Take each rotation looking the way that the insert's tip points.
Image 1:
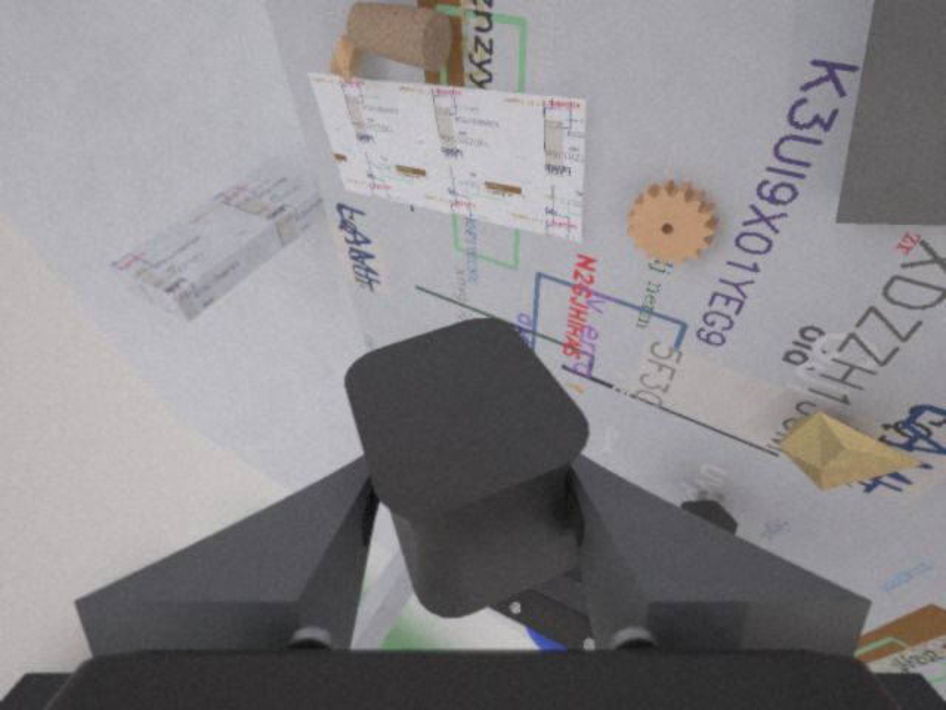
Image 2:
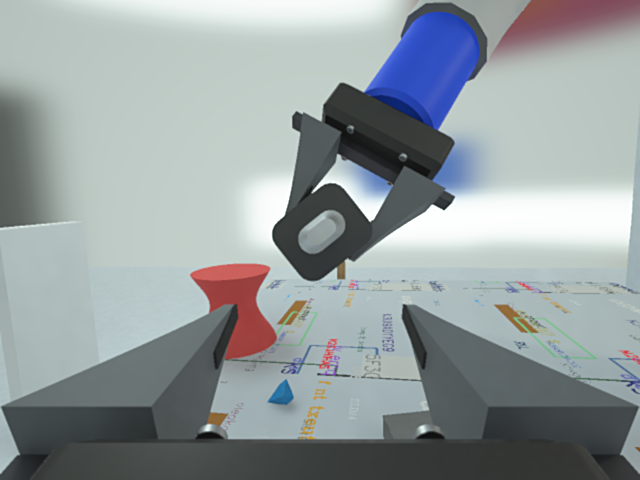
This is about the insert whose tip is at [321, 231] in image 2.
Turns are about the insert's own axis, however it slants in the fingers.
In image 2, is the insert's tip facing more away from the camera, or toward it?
Toward
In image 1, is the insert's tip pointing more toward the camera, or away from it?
Away
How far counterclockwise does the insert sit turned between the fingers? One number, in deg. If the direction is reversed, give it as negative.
+21
